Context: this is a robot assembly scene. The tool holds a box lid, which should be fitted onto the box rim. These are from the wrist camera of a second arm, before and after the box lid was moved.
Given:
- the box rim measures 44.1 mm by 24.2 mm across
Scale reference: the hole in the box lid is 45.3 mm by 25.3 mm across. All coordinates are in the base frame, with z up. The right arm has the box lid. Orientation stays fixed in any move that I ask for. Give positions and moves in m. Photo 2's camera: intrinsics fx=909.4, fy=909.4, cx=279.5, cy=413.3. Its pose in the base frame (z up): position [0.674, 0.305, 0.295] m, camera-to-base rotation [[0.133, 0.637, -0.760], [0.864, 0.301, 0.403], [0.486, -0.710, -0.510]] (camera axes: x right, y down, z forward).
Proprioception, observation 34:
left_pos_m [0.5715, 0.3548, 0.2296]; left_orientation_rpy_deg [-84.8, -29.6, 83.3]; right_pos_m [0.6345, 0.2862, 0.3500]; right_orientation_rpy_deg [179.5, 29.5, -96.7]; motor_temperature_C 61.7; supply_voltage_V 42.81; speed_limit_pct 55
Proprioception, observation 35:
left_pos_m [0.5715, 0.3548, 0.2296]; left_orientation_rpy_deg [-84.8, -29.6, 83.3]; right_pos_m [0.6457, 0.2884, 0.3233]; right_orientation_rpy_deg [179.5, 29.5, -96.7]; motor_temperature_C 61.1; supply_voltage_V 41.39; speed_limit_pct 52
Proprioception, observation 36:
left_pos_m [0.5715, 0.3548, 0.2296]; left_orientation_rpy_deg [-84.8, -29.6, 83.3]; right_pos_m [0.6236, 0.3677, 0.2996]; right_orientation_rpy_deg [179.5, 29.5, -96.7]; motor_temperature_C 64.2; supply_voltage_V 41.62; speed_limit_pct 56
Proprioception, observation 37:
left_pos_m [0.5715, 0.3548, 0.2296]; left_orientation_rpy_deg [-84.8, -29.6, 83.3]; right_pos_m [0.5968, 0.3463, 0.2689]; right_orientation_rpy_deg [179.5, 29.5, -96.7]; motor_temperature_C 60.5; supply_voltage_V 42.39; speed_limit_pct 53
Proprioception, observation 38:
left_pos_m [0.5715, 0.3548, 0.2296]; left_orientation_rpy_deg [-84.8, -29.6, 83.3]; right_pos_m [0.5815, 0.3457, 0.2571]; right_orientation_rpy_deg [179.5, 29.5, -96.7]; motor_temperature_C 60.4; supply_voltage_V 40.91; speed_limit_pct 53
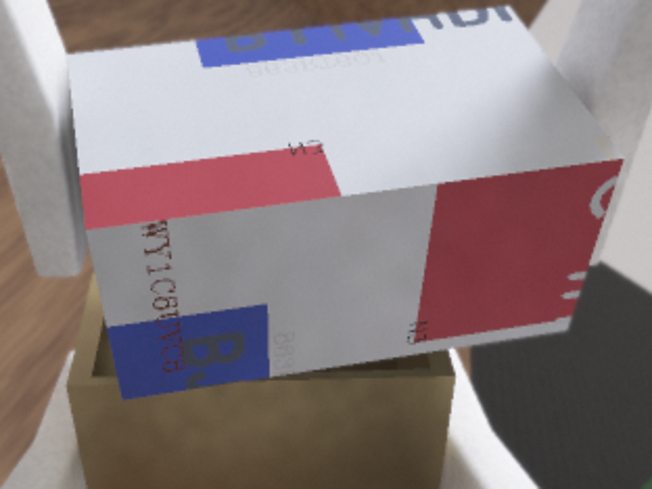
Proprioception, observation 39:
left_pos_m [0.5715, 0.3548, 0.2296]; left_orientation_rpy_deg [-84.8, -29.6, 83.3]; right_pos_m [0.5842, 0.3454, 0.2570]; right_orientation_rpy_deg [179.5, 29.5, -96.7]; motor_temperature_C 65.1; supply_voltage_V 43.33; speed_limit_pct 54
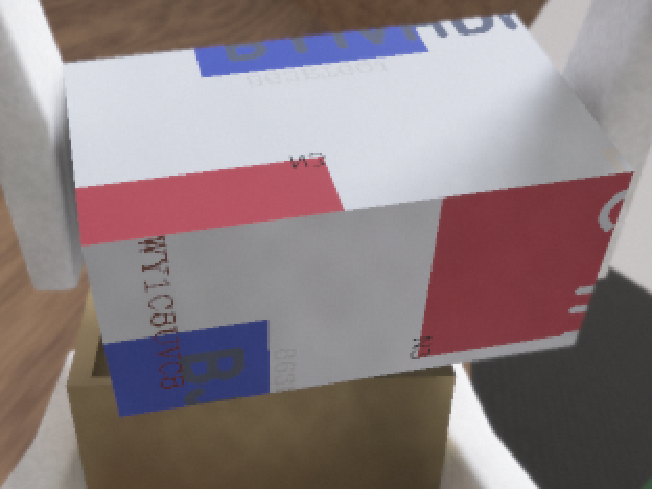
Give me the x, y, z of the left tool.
[0.5715, 0.3548, 0.2296]
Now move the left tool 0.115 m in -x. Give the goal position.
[0.4565, 0.3548, 0.2296]
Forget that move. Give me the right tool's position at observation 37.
[0.5968, 0.3463, 0.2689]
